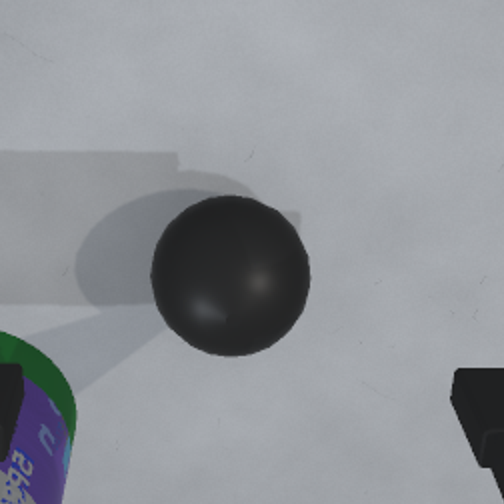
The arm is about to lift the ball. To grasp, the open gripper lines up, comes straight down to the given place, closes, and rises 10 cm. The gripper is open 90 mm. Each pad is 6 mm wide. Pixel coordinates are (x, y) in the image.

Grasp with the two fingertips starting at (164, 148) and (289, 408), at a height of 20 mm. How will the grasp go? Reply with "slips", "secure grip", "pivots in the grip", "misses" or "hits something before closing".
secure grip
